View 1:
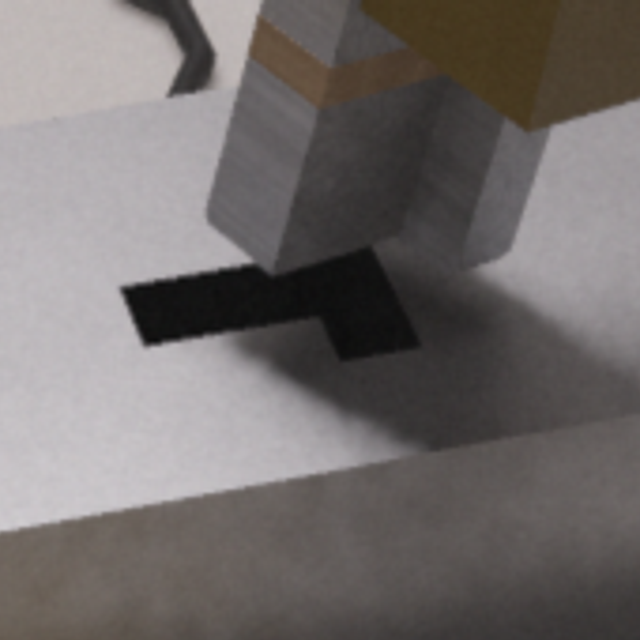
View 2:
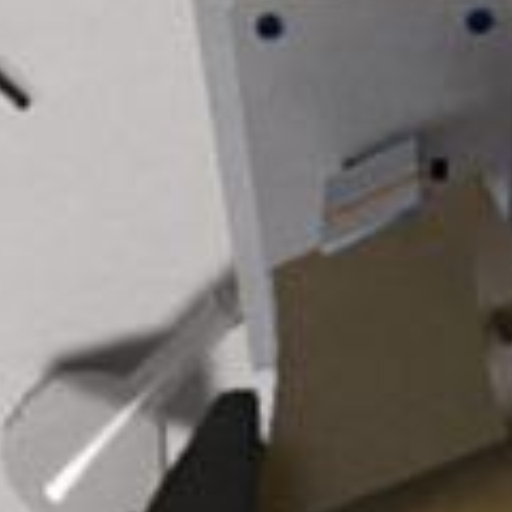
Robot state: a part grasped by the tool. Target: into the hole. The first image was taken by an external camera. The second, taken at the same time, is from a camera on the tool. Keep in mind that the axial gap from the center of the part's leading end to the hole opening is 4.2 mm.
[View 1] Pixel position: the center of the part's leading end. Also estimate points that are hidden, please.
[329, 222]
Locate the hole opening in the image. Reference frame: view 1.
[258, 294]
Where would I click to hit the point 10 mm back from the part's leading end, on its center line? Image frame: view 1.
[371, 79]
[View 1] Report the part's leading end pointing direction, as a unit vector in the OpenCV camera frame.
[-0.19, 0.73, 0.66]
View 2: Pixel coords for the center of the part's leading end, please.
[394, 194]
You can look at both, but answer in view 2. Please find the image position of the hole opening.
[396, 196]
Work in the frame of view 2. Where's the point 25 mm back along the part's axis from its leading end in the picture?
[395, 284]
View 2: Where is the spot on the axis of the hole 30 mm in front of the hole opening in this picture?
[397, 342]
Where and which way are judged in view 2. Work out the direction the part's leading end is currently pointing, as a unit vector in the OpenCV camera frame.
[0.02, -0.58, 0.81]
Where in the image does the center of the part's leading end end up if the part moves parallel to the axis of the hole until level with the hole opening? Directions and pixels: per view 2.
[394, 175]
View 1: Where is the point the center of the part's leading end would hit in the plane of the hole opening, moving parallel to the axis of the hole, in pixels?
[328, 279]
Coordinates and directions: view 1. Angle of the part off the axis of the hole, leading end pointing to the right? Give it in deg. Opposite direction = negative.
-14
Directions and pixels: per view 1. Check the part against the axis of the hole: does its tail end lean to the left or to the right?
right
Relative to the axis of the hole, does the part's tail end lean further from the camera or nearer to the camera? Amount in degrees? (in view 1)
4° further
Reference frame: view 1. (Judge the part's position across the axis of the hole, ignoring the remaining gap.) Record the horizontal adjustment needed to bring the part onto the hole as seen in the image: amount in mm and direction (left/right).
4.3 mm left
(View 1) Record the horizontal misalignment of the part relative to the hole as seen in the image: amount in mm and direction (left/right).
4.3 mm right
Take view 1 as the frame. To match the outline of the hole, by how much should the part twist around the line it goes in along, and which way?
Clockwise, 27°.
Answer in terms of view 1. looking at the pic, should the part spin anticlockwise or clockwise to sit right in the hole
clockwise
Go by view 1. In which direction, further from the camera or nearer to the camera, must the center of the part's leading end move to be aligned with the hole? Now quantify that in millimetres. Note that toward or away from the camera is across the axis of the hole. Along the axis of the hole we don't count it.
1.4 mm nearer
